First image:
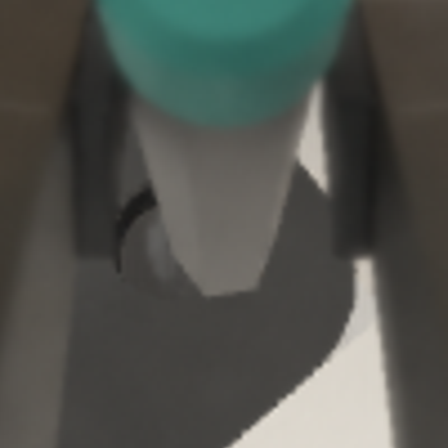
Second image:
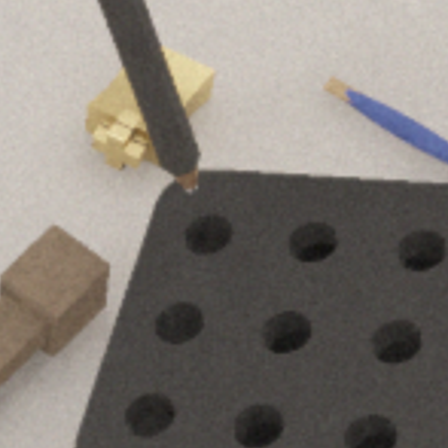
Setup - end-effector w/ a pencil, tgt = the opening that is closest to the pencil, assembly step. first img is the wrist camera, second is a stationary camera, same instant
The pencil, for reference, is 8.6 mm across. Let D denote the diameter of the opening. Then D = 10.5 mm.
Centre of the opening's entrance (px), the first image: (166, 236)
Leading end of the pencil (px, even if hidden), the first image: (224, 255)
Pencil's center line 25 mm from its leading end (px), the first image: (224, 232)
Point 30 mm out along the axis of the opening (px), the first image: (157, 207)
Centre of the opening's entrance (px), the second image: (207, 234)
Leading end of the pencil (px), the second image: (193, 193)
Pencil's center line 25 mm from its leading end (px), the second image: (164, 115)
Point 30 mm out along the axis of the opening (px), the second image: (173, 143)
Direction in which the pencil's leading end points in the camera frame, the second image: [0.29, 0.62, 0.73]
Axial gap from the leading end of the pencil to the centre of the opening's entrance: 7 mm
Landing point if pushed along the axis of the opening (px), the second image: (201, 214)
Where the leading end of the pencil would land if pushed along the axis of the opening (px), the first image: (224, 261)
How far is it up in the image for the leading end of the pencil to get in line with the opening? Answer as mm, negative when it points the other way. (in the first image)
2
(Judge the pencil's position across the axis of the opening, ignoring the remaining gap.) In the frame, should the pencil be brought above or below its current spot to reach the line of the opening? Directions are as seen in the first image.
Above
